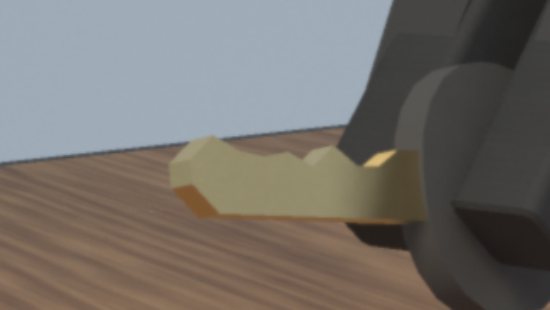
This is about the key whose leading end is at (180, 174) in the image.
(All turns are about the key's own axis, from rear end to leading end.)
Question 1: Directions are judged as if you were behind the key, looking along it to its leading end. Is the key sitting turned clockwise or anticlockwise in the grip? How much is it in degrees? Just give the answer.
14° clockwise
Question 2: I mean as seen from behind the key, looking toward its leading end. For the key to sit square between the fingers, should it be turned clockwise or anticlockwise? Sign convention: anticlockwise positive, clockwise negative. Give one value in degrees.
14
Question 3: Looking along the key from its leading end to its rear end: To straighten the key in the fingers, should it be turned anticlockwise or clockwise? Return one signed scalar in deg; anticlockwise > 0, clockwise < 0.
-14
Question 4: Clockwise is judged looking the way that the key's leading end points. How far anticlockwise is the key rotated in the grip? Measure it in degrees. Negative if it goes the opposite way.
-14
